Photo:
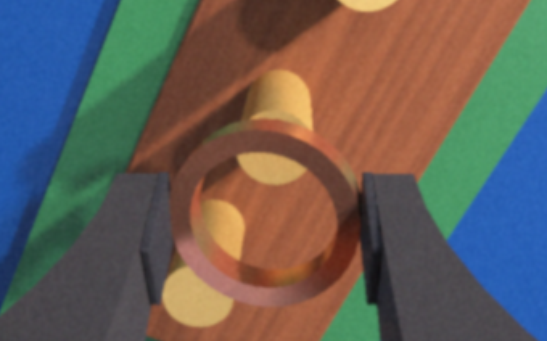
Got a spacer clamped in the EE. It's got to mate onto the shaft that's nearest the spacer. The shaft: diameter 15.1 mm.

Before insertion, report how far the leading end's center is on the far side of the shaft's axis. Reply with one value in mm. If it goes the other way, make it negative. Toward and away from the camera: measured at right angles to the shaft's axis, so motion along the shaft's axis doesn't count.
-1.2

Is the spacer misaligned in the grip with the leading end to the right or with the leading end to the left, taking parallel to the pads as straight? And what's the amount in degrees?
8° right

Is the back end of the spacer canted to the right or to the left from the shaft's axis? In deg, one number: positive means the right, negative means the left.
-8

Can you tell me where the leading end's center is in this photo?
x=269, y=207

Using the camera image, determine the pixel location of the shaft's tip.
x=274, y=148

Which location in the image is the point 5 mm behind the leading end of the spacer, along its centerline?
x=263, y=221

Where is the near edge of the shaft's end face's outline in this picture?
x=278, y=110

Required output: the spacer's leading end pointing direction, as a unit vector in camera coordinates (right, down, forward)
[0.14, -0.41, 0.90]

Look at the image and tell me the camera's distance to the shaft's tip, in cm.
13.5 cm

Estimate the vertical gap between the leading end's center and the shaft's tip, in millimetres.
31.6

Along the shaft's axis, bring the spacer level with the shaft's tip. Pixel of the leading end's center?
x=274, y=142

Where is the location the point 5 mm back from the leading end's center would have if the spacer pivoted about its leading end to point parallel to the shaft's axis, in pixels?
x=268, y=221

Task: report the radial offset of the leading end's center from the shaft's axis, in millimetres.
1.2
